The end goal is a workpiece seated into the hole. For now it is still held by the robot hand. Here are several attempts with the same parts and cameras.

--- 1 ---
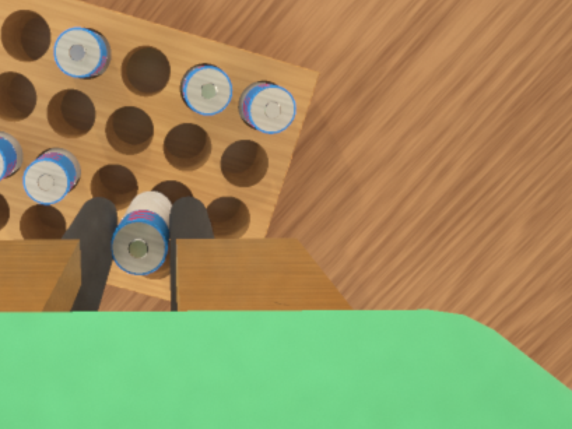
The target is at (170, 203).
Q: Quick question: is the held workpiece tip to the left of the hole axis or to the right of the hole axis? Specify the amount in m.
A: Left, 0.006 m
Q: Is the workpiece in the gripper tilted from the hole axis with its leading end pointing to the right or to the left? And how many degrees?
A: Right, 2°
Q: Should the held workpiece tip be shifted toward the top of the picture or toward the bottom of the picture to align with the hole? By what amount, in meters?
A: Up, 0.001 m
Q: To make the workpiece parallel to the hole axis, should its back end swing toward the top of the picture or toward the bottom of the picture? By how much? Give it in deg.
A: Down, 3°

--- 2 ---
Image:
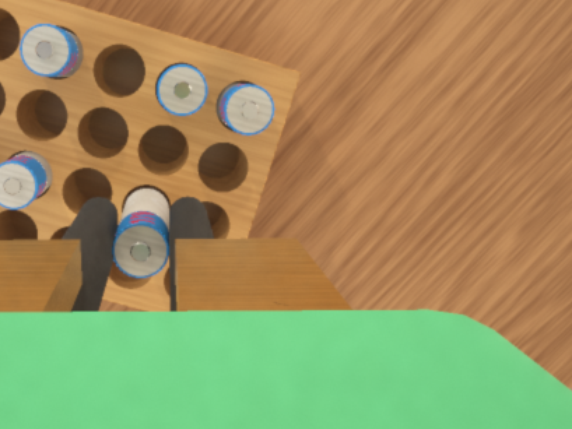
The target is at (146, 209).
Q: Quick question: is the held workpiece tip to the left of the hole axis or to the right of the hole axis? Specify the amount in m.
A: 0.000 m
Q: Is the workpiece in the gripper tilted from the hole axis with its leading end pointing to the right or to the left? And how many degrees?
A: 0°
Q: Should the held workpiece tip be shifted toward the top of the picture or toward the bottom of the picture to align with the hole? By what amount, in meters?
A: 0.000 m
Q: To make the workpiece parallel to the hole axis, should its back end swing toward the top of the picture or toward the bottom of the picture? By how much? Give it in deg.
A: 0°

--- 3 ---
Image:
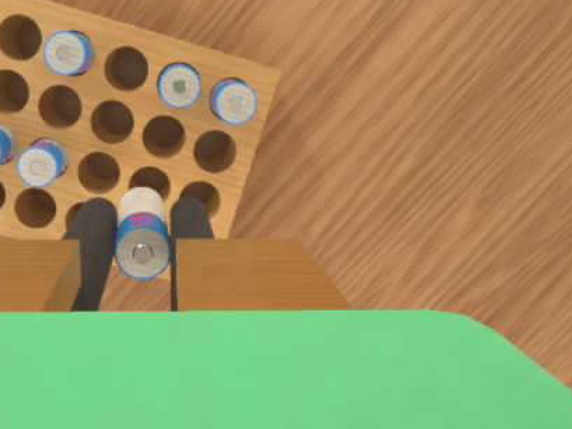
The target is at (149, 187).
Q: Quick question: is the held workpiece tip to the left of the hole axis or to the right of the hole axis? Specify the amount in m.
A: Left, 0.001 m
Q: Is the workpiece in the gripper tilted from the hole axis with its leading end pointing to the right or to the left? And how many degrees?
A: Left, 2°
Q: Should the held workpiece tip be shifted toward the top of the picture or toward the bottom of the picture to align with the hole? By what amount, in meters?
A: Down, 0.001 m
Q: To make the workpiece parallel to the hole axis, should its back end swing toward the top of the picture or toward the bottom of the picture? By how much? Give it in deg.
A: 0°

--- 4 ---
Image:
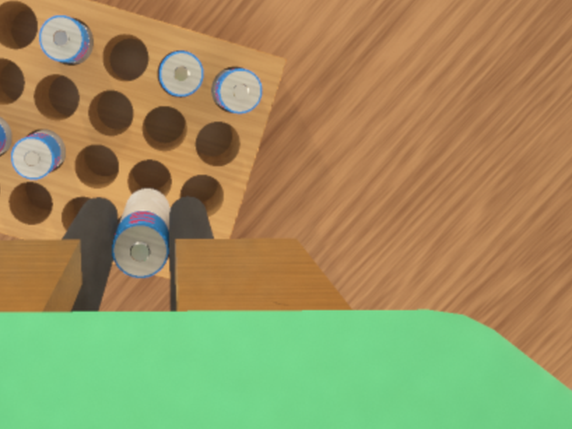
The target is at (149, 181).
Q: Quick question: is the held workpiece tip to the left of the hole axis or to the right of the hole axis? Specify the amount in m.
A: 0.000 m
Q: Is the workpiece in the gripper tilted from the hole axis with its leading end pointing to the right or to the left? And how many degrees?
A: 0°
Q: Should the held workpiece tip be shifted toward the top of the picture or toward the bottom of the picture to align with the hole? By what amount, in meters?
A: Up, 0.005 m
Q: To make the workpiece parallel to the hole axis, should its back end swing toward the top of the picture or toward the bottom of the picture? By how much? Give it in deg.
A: 0°

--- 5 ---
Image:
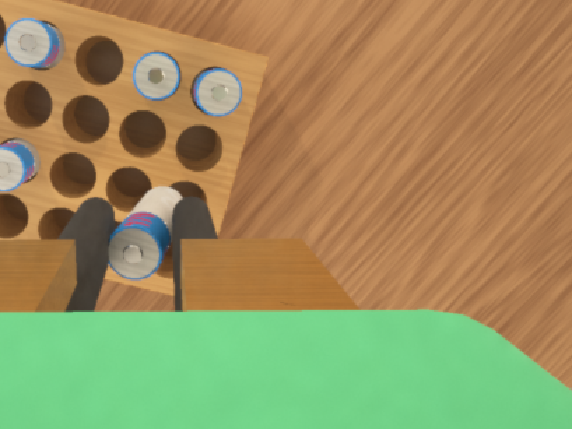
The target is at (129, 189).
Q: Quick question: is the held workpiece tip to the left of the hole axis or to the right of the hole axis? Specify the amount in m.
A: Right, 0.012 m
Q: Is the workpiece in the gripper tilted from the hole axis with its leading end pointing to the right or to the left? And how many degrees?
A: Right, 8°
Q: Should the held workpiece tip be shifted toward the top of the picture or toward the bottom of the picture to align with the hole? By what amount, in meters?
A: Up, 0.003 m
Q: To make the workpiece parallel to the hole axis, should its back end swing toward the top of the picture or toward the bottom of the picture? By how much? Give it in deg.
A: Up, 2°
